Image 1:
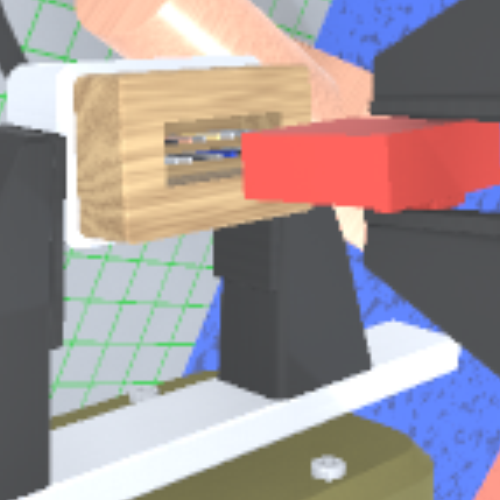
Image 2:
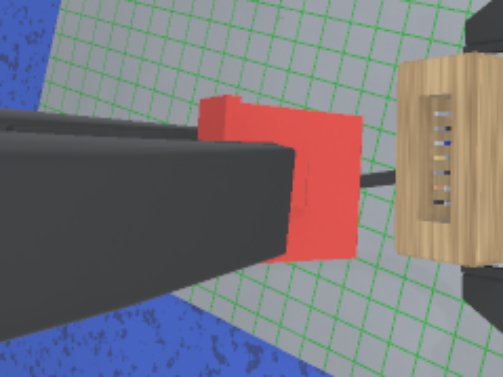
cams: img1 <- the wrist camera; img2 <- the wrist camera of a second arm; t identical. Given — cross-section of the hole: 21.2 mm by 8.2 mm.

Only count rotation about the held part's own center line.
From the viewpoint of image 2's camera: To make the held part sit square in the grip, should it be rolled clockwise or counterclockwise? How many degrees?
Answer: 9 degrees clockwise

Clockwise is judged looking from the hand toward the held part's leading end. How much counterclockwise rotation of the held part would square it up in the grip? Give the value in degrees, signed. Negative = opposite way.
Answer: -9
